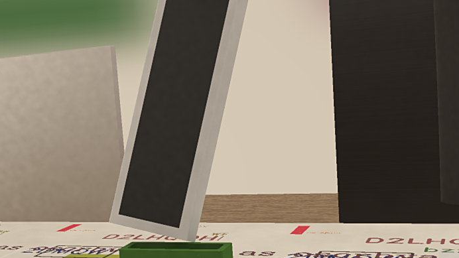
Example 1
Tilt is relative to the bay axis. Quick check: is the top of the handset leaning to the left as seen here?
No.
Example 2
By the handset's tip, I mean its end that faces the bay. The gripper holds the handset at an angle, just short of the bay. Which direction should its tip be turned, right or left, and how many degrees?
Right, 17 degrees
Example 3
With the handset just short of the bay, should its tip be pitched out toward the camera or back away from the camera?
Back away from the camera
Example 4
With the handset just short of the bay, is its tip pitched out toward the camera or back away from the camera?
Out toward the camera
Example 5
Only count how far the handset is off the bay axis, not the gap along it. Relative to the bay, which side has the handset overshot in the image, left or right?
Left
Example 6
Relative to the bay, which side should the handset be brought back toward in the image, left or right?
Right
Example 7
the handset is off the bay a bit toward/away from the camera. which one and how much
away, 10.4 mm
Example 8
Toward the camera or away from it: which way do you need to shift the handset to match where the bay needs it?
Toward
